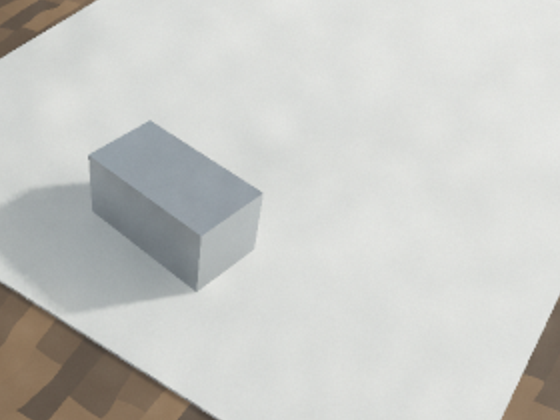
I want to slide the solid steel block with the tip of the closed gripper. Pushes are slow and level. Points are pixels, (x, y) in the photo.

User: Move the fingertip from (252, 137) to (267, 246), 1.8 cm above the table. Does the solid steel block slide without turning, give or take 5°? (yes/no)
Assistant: no
